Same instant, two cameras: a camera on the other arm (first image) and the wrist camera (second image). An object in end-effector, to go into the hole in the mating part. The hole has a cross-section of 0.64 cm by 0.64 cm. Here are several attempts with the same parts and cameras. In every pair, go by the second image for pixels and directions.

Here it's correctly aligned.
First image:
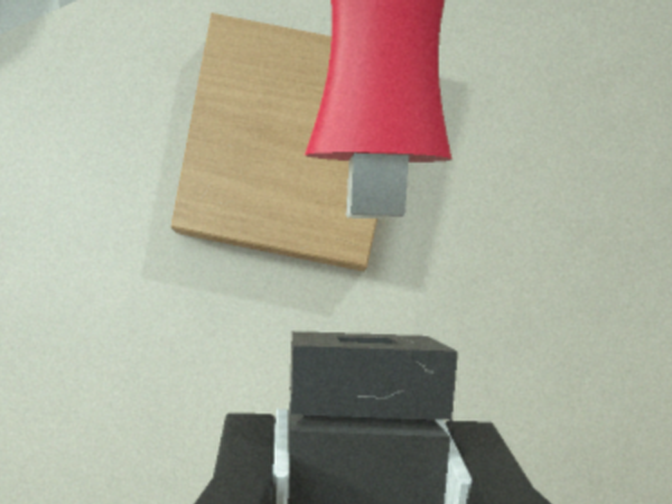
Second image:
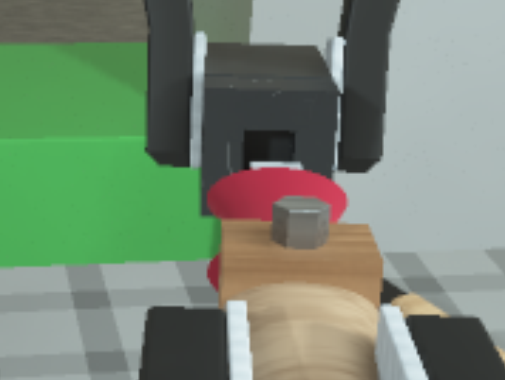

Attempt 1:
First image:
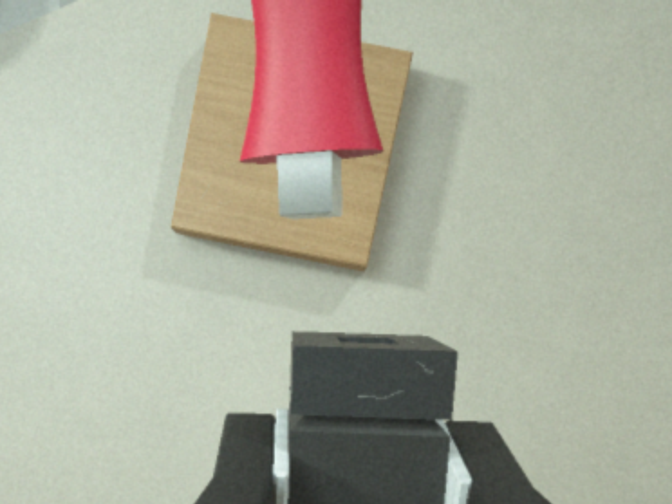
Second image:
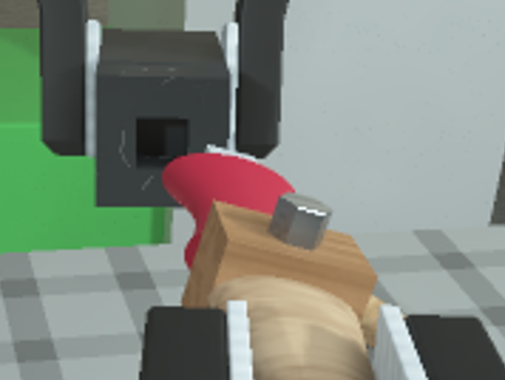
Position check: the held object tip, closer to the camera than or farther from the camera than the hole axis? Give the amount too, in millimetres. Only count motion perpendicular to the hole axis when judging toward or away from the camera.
1.0 mm farther
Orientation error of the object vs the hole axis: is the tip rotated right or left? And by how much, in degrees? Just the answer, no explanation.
3.7° left
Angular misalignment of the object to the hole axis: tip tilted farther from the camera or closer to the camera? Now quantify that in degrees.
1.6° closer
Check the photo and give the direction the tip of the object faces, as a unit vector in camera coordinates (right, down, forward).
[-0.10, -0.41, 0.90]
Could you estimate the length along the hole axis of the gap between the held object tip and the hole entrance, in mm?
13.0

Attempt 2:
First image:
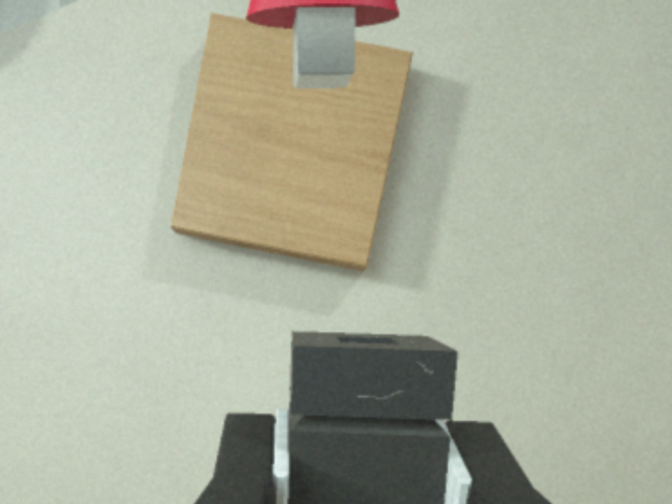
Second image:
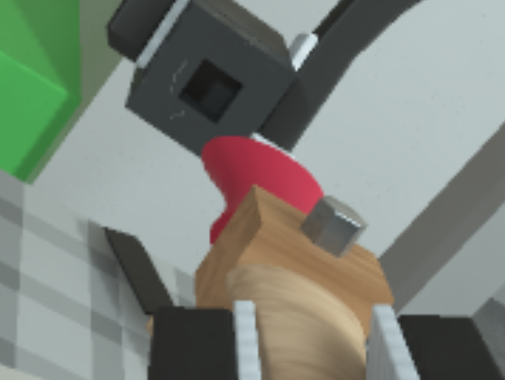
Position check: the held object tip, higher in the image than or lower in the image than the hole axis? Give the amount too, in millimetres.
2.8 mm lower
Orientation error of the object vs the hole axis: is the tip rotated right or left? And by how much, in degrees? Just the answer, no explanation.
1.9° left
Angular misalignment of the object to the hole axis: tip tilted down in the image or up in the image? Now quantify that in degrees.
3.0° up
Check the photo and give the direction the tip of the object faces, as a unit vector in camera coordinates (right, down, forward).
[-0.01, -0.44, 0.90]
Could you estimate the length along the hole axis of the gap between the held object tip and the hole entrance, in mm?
26.3

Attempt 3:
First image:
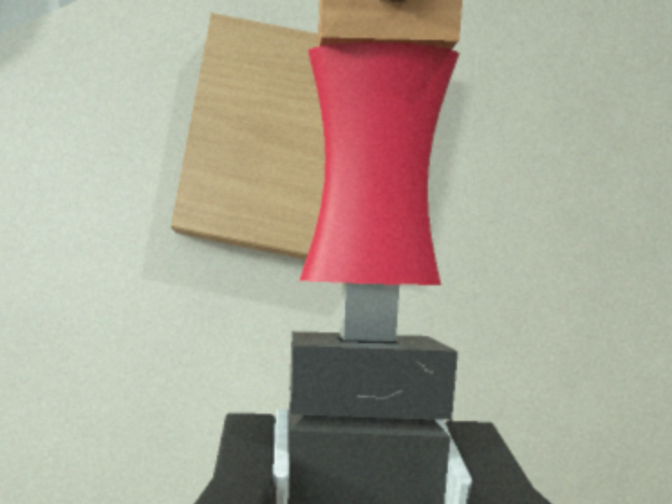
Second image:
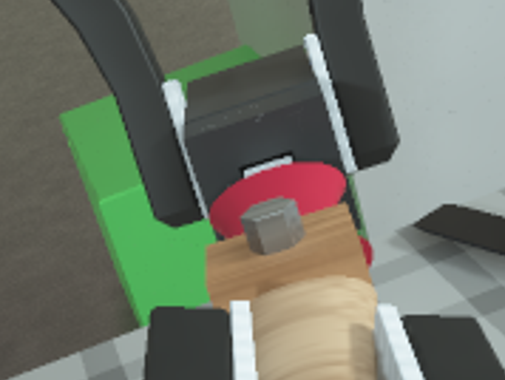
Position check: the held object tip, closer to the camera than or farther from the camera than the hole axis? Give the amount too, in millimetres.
0.0 mm
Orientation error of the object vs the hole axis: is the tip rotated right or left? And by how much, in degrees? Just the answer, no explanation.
0.2° left
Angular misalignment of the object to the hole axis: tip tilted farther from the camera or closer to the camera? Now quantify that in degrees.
0.1° closer
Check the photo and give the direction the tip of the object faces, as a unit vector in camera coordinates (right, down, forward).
[0.02, -0.39, 0.92]
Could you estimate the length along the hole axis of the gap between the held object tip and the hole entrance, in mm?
0.2

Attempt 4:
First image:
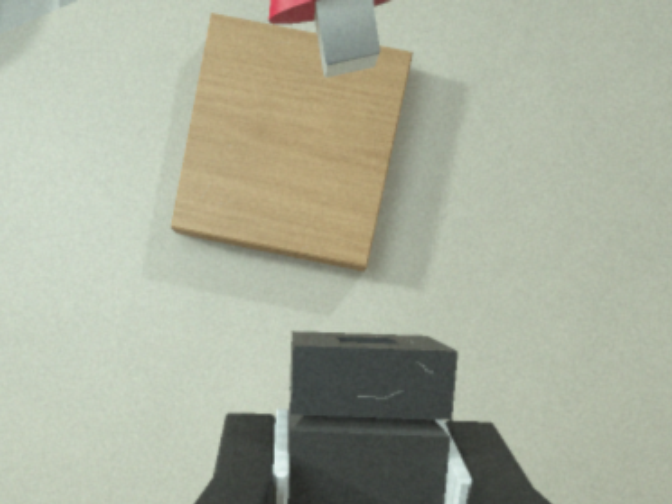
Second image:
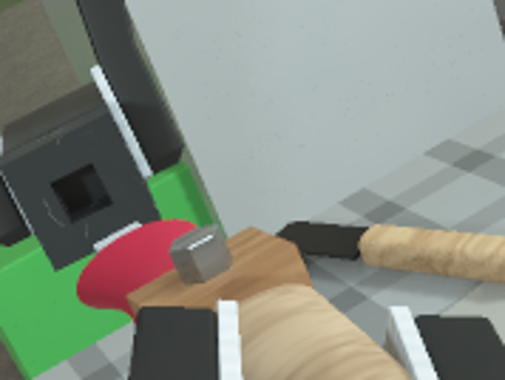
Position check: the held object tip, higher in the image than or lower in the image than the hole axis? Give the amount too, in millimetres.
0.6 mm lower
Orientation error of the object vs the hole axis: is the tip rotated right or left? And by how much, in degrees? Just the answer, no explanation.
11.8° left
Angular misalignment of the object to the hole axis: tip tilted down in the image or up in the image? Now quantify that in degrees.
5.4° down
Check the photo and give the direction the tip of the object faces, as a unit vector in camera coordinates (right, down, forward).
[-0.32, -0.22, 0.92]
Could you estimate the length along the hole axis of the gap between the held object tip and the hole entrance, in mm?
28.5

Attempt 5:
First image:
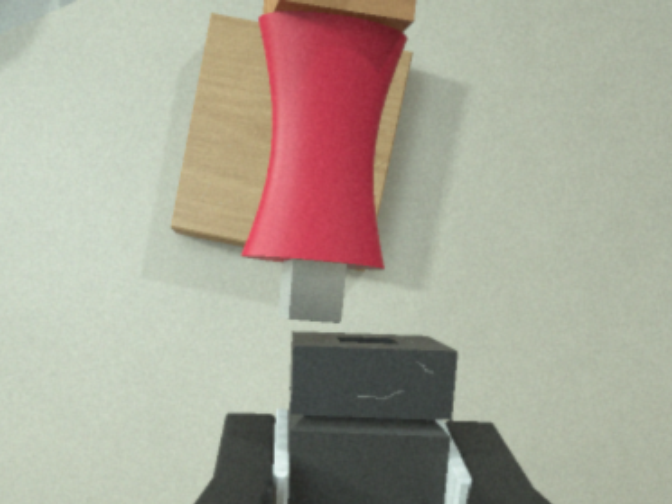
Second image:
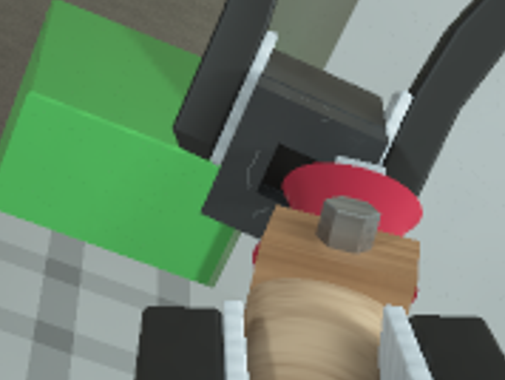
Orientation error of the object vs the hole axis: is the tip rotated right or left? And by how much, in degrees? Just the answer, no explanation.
4.1° right
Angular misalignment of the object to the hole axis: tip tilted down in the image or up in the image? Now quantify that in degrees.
3.1° up
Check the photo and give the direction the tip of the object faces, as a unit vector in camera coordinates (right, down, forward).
[0.20, -0.39, 0.90]
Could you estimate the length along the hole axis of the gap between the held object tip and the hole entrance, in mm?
2.1
